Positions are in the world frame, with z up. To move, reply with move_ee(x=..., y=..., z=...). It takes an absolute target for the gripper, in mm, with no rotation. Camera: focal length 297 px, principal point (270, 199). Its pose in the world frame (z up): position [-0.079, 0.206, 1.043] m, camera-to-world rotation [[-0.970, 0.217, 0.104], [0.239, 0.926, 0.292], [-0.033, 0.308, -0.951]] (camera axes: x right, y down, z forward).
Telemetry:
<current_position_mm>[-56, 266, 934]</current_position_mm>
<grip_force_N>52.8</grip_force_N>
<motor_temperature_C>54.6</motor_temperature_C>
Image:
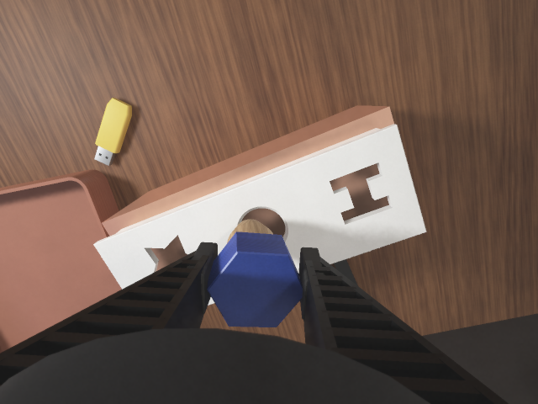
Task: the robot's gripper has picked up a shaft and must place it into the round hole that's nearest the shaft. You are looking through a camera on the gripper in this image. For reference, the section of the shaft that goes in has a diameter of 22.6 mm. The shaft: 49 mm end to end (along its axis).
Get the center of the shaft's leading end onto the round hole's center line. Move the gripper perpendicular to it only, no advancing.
move_ee(x=-62, y=268, z=934)
